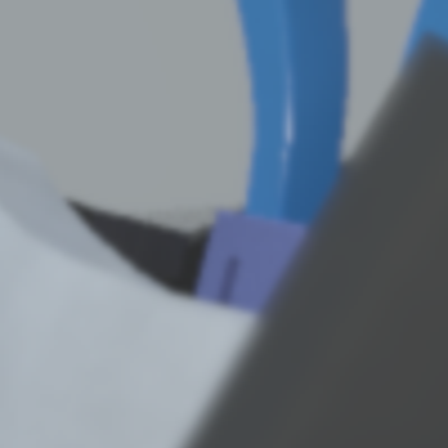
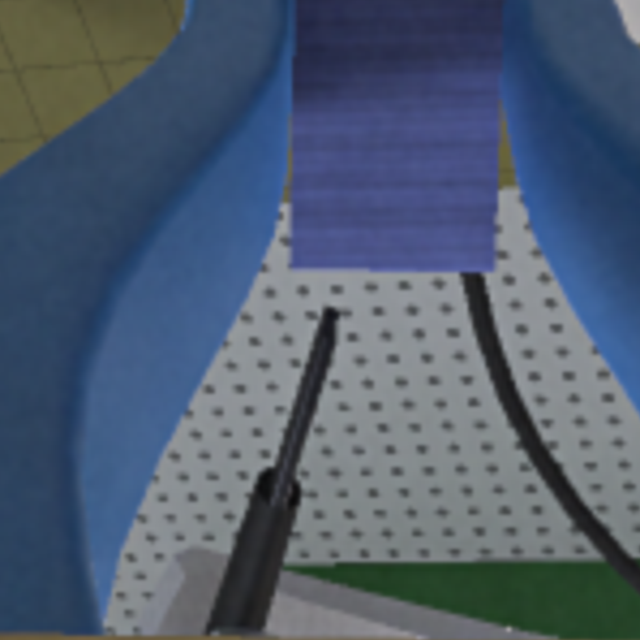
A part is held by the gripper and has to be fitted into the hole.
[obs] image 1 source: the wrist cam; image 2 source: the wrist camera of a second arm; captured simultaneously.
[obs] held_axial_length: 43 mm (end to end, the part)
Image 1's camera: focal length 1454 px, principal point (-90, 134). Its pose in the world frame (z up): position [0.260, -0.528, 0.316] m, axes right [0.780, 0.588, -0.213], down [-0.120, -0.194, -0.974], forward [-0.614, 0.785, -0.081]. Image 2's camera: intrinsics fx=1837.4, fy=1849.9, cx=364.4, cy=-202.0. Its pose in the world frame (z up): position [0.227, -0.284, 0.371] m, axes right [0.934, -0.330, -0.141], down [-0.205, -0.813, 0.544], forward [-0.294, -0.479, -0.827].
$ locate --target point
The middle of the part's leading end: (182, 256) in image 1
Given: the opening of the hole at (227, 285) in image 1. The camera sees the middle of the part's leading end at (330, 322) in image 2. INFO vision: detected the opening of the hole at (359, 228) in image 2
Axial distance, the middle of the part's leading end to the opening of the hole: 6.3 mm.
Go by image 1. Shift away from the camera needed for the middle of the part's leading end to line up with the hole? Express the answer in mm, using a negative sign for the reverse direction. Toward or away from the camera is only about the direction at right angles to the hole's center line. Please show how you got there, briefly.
Image 1: tip at (182, 256), hole at (227, 285)
Image 2: tip at (330, 322), hole at (359, 228)
Let g be the gap along the axis, d the offset away from image 1's camera, and s the offset downward in image 1
s ≈ -1.9 mm
In image 1 it looks 5.8 mm out along the axis: 0.68 g + 0.73 d + 0.01 s = 5.8
In image 2 it looks -1.9 mm across the axis (right is positive): -1.0 d - 0.04 s = -1.9
Solving: g = 6.4 mm, d = 2.0 mm
Answer: -2.0
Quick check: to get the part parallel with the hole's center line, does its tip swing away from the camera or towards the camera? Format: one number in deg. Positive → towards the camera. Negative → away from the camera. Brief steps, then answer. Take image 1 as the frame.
If it were straight, the part would be seen about 45° from end-on
It's seen about 61° from end-on
Its tail end leans 61 - 45 = 16° away from the camera, so its tip points towards the camera
Answer: -16
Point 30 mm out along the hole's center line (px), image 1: (38, 234)
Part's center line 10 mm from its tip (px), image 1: (108, 237)
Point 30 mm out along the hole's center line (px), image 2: (350, 617)
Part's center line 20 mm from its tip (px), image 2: (252, 572)
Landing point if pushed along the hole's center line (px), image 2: (332, 237)
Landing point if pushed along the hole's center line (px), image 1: (219, 266)
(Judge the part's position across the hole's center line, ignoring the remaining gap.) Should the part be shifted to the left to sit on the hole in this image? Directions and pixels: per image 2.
No
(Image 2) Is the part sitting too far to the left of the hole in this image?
Yes
